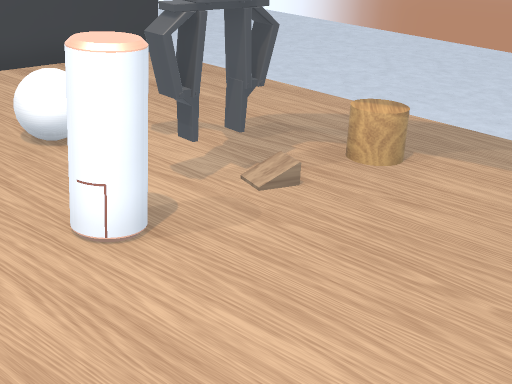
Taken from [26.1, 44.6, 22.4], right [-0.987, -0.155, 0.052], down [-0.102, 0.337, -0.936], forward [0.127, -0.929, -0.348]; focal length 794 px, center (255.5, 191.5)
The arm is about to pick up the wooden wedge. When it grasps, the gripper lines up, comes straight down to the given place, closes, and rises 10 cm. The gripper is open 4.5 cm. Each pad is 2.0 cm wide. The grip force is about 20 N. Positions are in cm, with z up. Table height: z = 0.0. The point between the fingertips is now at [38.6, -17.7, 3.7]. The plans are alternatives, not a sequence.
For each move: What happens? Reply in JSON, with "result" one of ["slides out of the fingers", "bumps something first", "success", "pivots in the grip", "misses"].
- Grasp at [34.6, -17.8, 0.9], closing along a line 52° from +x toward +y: {"result": "bumps something first"}
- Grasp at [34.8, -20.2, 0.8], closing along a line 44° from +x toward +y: {"result": "slides out of the fingers"}
